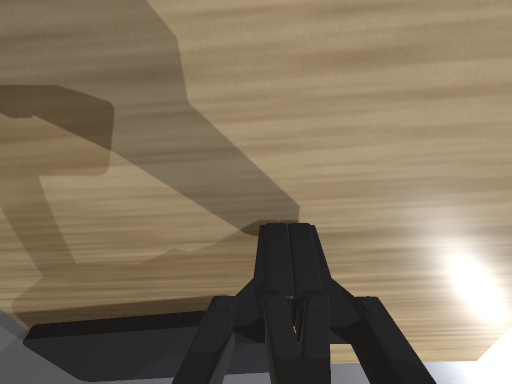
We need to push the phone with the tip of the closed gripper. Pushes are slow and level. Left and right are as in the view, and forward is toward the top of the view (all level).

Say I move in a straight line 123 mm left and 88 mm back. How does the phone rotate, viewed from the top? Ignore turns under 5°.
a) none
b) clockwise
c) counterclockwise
c

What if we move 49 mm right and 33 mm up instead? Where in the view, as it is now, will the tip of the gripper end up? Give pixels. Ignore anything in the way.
(450, 319)

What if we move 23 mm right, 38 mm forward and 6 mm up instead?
(371, 168)

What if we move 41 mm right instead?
(389, 239)

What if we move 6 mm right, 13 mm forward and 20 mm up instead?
(312, 258)

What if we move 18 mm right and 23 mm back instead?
(323, 273)
